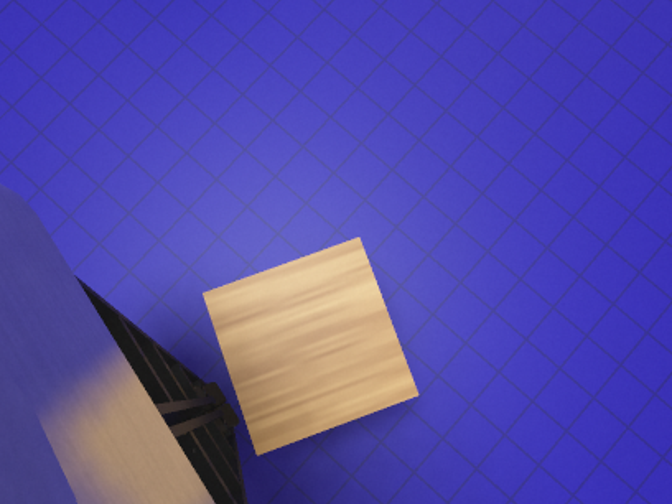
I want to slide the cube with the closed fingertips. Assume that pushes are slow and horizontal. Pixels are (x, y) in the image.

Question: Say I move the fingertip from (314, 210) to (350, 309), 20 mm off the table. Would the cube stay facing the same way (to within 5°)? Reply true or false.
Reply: false
